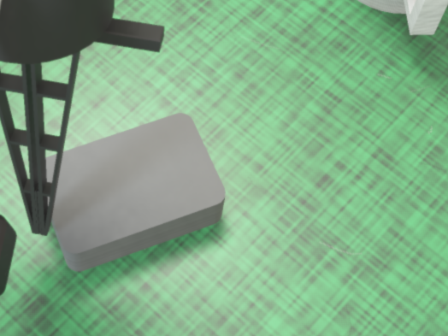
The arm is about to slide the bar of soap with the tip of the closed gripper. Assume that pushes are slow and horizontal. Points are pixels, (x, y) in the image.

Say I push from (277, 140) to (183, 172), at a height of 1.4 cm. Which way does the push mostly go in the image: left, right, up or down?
left

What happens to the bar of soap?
It slides along with almost no turn.
